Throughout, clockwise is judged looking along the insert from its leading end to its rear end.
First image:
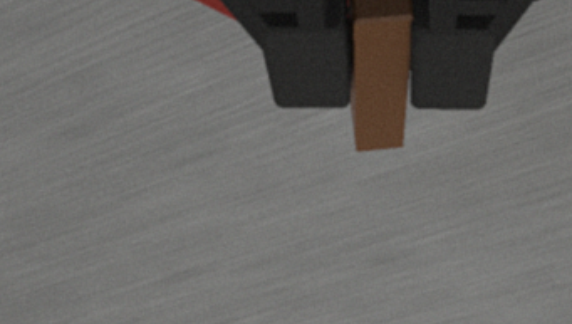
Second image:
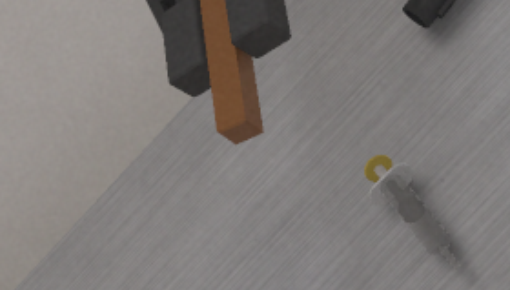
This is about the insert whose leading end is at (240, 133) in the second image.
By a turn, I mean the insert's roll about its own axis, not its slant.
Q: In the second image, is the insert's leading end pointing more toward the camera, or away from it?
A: toward
